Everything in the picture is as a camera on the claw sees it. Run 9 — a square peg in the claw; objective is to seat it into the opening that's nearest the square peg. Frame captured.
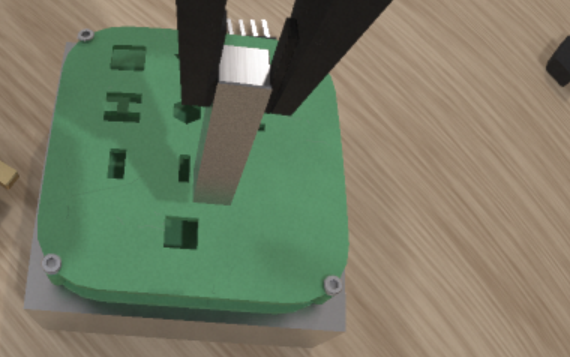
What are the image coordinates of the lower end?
x=211, y=187
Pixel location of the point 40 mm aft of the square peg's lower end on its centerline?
x=243, y=68
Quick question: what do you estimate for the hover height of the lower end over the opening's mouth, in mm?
20.9 mm
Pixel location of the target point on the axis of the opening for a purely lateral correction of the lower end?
x=188, y=198
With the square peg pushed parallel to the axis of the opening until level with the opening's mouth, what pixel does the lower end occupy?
x=201, y=223
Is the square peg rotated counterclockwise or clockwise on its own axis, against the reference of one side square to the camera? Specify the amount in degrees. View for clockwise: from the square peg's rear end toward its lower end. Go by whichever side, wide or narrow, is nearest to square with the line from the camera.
Counterclockwise, 12°
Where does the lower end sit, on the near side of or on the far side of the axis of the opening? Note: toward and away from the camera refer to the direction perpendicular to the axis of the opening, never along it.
Far side
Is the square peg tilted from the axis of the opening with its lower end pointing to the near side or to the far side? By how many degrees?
Near side, 2°
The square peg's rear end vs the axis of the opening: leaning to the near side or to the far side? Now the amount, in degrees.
Far side, 2°
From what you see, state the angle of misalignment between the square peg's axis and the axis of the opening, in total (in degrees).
2°
